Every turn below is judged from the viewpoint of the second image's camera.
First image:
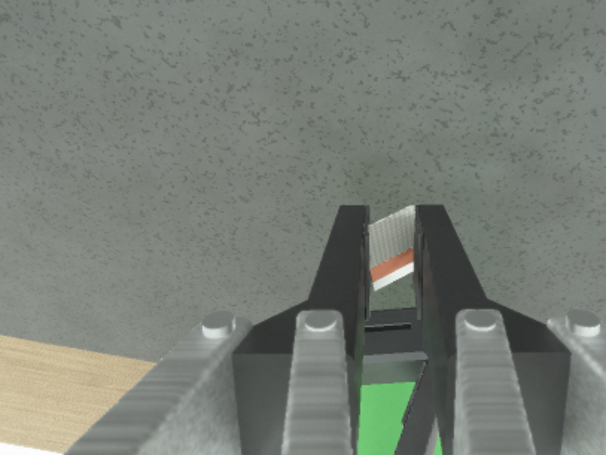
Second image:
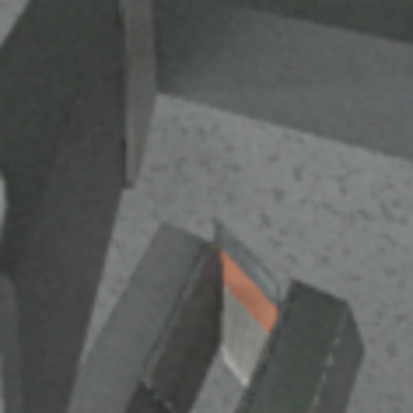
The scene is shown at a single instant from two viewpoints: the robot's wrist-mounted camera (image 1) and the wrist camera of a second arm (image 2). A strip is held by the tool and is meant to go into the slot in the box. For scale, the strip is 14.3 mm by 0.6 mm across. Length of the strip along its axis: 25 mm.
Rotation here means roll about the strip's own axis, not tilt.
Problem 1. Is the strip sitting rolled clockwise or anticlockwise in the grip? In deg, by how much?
clockwise, 27°
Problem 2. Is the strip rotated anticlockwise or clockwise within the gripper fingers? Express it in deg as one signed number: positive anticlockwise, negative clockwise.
-27
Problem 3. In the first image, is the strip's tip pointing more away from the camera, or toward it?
away
